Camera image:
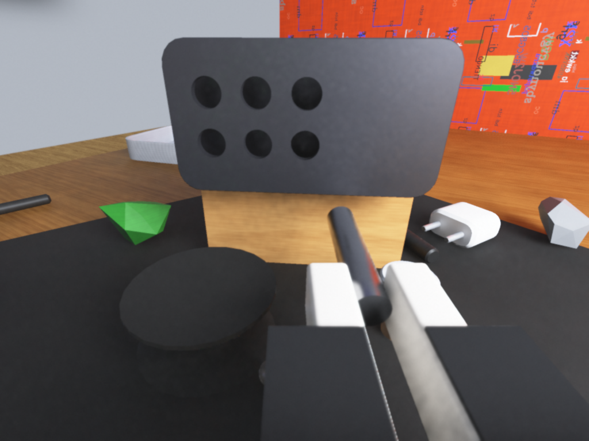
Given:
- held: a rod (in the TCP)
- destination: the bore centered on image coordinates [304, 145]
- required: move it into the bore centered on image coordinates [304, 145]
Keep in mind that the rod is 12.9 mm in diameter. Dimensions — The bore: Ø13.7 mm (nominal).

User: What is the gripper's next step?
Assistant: Tilt the rod's back end 5° to the left and 2° nearer to the camera, pivoting on its leading end. Shift the rod 15 mm to the left and 34 mm nearer to the camera. Then slide it straight in.
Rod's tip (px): (340, 218)
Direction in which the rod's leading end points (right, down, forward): [-0.01, -0.48, 0.88]
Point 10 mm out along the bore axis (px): (304, 150)
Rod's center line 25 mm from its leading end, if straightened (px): (344, 244)
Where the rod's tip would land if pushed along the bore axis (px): (338, 210)
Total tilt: 5°
